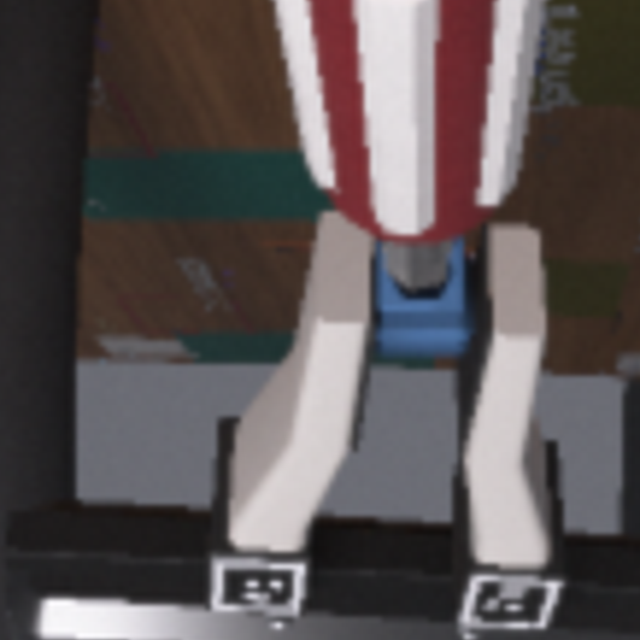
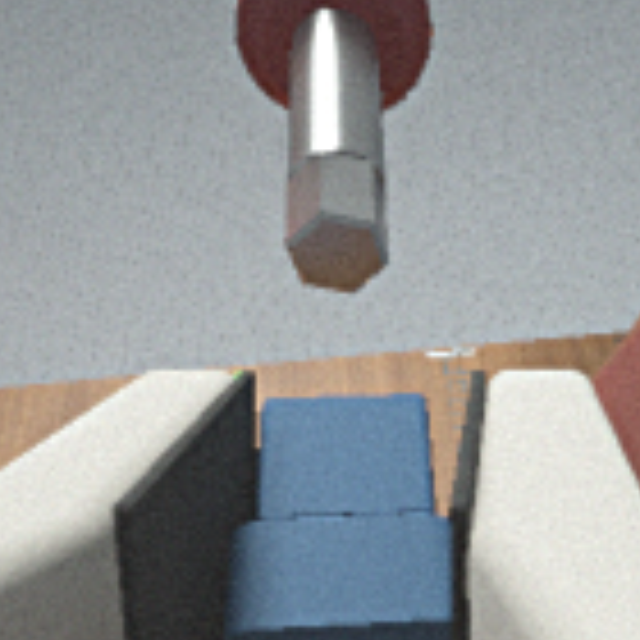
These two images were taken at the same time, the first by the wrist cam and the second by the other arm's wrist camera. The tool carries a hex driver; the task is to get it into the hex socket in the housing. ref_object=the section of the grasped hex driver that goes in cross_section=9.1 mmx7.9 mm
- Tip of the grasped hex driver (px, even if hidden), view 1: x=418, y=259
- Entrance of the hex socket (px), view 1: x=421, y=272
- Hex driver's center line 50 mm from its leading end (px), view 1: x=416, y=121
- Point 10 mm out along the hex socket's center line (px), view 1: x=421, y=252
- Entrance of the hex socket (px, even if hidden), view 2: x=347, y=444
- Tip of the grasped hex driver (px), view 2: x=337, y=257
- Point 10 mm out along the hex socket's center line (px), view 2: x=346, y=358
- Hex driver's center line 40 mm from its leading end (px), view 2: x=334, y=39
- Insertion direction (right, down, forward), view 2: [0.11, 0.69, -0.71]
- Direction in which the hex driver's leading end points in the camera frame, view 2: [0.12, 0.69, -0.72]
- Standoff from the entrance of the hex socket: 19 mm
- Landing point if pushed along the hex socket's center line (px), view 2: x=338, y=408
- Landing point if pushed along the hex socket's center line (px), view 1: x=418, y=297
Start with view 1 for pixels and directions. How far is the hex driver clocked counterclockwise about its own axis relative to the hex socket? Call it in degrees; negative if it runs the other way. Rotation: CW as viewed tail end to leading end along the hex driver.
15
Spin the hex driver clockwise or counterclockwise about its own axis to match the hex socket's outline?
Clockwise
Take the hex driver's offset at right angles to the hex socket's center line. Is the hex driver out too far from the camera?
No
